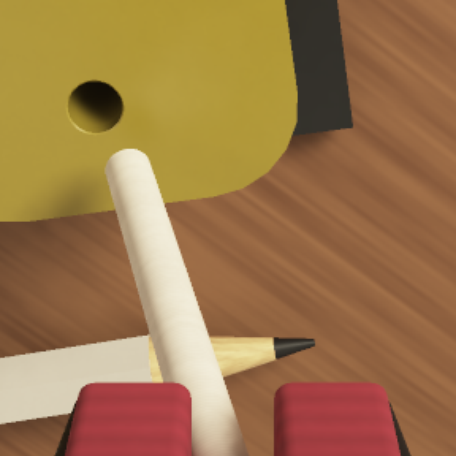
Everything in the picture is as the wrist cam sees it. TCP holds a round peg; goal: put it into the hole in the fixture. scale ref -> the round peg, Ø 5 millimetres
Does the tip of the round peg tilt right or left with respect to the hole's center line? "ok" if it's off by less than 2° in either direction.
left
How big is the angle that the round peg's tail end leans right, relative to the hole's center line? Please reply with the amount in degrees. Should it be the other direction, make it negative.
15
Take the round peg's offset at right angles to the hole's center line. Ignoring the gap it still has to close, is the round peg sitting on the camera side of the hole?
No
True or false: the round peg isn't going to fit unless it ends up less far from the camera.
True
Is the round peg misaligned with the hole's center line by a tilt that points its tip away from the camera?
no
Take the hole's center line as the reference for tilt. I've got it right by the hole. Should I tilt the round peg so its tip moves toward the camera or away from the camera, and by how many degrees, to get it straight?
Tip away from the camera, 5°
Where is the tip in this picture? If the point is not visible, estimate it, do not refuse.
[127, 168]
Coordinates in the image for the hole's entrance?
[95, 107]
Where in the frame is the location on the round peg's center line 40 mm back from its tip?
[202, 411]
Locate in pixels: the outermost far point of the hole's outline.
[89, 132]
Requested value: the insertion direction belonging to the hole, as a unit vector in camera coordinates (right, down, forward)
[0.00, -0.29, 0.96]
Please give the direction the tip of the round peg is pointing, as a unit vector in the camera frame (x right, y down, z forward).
[-0.22, -0.42, 0.88]
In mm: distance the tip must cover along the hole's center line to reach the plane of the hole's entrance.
7.2 mm
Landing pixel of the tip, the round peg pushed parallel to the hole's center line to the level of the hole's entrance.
[132, 144]
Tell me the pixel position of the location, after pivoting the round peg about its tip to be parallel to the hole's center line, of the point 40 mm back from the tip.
[90, 358]
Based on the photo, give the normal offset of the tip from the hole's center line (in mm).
6.1 mm
